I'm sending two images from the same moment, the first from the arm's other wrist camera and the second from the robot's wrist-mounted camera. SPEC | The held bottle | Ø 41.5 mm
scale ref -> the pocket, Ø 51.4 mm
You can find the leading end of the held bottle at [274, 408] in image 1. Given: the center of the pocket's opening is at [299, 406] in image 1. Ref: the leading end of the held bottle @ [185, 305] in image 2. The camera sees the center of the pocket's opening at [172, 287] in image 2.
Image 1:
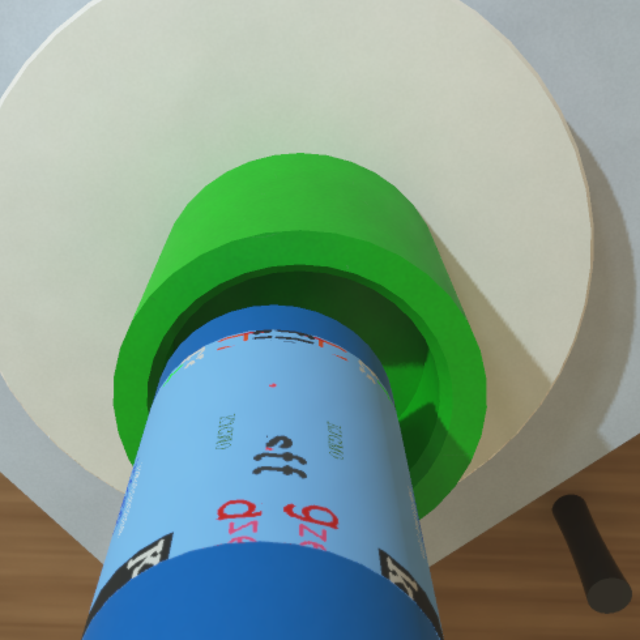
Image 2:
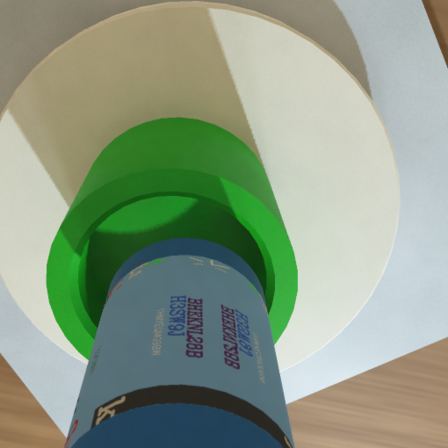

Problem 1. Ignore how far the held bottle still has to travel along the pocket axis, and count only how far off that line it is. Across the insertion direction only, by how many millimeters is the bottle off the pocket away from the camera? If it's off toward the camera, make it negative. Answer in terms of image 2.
+2.8 mm

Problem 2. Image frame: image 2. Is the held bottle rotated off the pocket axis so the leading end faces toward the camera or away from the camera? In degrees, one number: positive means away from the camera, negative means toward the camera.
0
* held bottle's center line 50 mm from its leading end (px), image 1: [265, 622]
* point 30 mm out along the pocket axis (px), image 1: [299, 511]
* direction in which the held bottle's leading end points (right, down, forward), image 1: [0.01, -0.35, 0.94]
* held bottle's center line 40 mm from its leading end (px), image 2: [181, 414]
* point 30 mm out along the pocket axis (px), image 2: [166, 357]
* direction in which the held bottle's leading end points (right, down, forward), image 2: [0.01, -0.35, 0.94]
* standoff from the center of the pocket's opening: 4.2 mm
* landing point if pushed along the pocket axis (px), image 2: [186, 297]
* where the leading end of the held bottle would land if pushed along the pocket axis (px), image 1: [275, 395]

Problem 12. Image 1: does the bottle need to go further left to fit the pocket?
no

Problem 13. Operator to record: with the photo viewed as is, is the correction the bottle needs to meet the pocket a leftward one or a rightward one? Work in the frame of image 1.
Rightward
